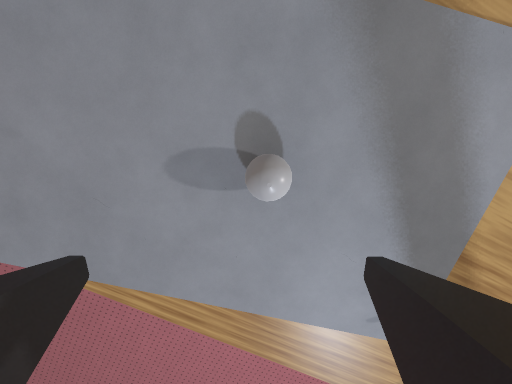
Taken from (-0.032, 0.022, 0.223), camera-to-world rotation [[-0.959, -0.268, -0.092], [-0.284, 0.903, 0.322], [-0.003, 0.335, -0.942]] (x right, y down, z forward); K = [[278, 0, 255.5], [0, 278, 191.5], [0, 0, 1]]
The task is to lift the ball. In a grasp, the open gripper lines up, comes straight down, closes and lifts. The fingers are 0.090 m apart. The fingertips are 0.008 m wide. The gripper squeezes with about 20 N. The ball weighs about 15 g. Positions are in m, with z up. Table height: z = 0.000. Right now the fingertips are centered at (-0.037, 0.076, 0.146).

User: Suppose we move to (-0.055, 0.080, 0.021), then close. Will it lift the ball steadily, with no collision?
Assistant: Yes

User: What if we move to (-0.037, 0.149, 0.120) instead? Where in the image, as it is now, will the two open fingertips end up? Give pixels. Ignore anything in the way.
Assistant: (103, 356) and (285, 356)

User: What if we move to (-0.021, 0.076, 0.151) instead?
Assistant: (23, 262) and (321, 263)
